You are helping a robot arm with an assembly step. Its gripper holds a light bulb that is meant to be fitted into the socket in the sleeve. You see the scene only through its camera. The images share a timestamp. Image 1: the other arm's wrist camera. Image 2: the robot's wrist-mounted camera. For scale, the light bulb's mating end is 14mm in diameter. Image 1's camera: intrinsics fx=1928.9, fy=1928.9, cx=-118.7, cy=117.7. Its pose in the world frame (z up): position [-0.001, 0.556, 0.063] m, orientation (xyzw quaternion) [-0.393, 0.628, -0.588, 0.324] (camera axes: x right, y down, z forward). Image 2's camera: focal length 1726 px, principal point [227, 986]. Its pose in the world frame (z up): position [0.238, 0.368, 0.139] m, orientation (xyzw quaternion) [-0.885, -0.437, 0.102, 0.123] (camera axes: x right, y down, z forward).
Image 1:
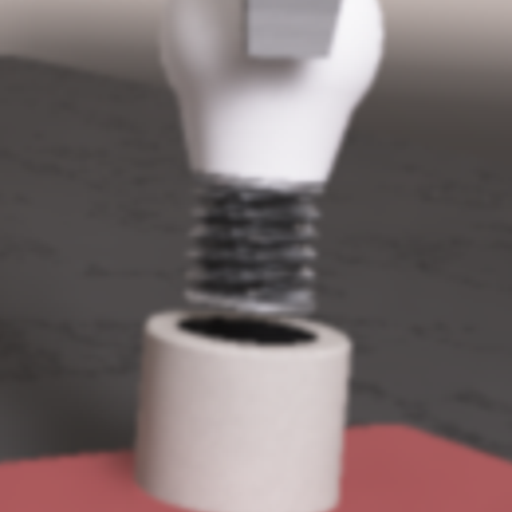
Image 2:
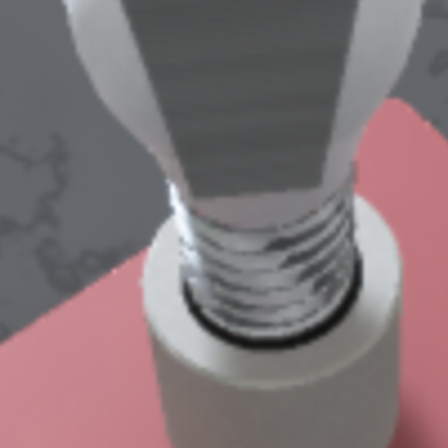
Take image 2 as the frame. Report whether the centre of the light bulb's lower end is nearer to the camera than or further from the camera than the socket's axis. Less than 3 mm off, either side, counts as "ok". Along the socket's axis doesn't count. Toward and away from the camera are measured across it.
ok
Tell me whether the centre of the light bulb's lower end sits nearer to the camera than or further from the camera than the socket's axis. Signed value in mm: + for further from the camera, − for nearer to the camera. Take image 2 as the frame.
-1.3
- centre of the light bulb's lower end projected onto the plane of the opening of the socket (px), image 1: [245, 328]
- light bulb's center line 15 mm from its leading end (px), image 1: [258, 165]
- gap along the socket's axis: 2.4 mm
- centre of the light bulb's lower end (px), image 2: [270, 267]
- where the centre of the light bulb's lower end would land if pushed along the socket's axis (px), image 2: [272, 288]
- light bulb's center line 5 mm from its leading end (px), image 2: [267, 226]
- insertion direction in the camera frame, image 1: [-0.06, 0.99, 0.10]
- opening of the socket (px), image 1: [246, 330]
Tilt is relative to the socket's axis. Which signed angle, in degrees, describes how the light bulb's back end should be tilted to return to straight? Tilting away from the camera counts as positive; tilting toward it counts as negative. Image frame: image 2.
+4.2°
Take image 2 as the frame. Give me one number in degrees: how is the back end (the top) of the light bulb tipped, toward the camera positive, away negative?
+4.2°
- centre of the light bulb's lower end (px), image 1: [247, 305]
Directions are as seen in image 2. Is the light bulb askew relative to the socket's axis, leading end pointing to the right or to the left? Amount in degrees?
0.8° right
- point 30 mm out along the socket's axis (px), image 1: [268, 48]
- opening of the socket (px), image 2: [271, 275]
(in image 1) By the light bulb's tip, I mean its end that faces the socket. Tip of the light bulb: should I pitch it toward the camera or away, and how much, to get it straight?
Away, 4.2°
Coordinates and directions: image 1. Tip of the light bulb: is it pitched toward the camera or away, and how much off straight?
Toward, 4.2°
